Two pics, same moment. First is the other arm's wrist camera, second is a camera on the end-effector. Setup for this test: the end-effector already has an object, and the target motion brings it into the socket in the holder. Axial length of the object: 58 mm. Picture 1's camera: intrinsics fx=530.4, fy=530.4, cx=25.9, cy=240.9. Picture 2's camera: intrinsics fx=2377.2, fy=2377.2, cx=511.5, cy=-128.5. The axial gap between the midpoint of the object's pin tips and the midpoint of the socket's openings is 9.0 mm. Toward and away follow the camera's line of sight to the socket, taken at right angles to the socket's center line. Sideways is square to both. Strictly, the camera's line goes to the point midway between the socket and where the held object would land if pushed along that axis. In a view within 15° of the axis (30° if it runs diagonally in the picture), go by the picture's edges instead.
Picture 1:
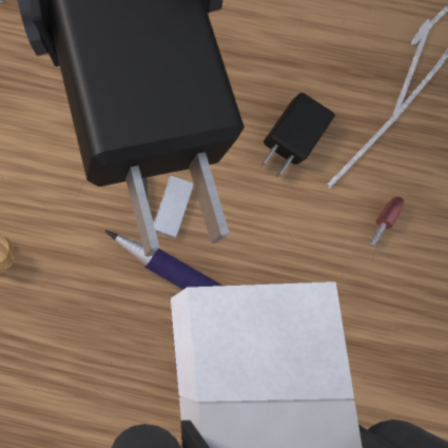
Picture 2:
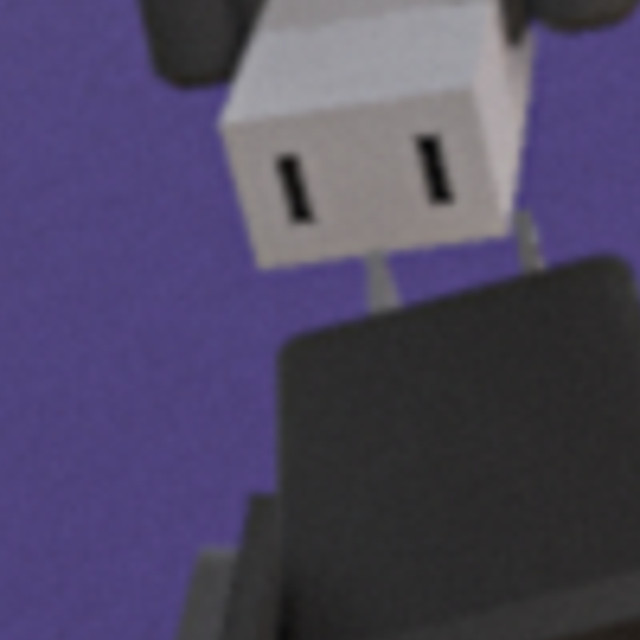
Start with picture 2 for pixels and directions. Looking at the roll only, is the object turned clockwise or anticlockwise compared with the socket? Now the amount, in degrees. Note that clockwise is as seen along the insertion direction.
3 degrees anticlockwise
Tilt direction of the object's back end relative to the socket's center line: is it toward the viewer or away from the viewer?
Toward
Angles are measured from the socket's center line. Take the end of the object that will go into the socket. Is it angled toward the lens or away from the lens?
Away from the lens
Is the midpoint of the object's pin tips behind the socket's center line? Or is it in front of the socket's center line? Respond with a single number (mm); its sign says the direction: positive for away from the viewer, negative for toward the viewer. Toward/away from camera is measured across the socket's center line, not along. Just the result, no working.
+0.4
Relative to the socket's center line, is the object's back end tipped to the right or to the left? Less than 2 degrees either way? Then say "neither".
Right
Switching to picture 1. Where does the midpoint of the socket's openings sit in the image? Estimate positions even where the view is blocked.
[245, 290]
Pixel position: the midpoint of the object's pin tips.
[186, 246]
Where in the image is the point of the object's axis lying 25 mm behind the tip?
[152, 124]
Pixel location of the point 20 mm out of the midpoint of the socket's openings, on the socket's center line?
[232, 180]
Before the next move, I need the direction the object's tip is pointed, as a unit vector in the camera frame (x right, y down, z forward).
[0.19, 0.95, -0.24]
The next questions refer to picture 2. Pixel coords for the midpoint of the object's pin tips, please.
[455, 259]
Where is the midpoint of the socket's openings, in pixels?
[364, 179]
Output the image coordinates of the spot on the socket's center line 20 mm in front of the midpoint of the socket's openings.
[331, 302]
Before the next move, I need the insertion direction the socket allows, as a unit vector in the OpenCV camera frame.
[0.07, -0.37, 0.93]
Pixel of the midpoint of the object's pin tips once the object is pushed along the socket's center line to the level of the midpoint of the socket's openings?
[465, 206]
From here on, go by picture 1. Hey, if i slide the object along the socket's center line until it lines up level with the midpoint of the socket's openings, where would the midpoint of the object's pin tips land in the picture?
[191, 295]
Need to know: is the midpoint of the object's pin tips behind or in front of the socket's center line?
Behind
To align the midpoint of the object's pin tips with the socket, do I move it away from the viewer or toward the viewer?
Toward
